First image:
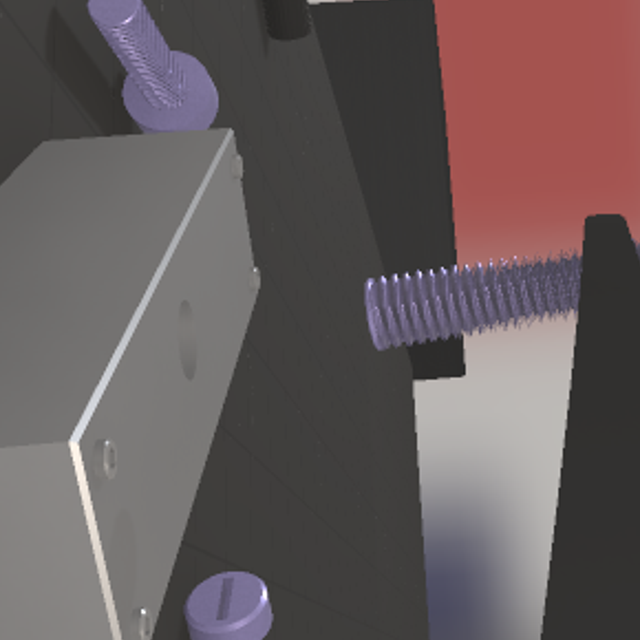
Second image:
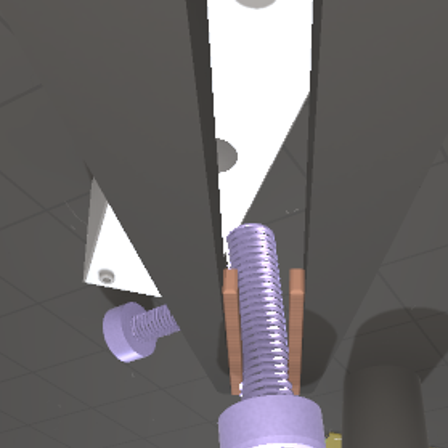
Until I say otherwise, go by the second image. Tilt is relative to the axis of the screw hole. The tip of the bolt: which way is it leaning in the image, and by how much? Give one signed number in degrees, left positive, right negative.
6°

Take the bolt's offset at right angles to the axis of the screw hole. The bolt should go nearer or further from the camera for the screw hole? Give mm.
Further, 7.2 mm.

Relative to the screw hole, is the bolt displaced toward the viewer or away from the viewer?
Toward the viewer

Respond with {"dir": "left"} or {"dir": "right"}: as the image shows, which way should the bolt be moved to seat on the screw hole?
{"dir": "left"}
